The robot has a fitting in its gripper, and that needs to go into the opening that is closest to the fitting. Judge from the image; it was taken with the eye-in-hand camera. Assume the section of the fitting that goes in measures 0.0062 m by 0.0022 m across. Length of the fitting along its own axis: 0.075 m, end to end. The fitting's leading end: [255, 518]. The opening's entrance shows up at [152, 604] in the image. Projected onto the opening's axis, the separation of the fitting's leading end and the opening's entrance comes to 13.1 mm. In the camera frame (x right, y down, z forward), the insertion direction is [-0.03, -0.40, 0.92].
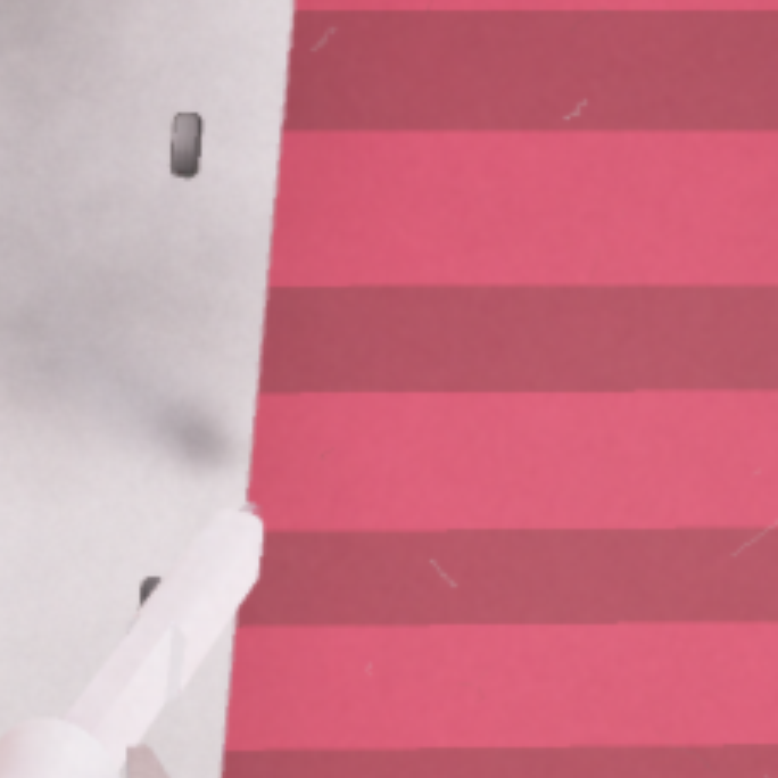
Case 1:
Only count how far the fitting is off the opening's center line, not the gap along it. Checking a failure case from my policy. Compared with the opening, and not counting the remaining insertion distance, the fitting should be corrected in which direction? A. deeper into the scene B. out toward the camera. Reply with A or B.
A
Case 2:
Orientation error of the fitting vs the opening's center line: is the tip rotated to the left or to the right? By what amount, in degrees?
23° right
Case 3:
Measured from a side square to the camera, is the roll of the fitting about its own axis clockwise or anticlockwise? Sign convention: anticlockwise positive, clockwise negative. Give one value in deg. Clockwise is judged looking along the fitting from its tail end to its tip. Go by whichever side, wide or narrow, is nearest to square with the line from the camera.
25
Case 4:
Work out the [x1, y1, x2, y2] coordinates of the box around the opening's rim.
[140, 579, 164, 628]
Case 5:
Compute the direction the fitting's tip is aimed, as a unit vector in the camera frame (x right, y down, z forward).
[0.35, -0.45, 0.82]
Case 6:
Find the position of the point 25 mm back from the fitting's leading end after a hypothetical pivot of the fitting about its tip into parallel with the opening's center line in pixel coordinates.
[279, 599]
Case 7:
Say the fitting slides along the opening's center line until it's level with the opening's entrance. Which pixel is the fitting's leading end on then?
[244, 482]
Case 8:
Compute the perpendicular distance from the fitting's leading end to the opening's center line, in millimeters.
20.0
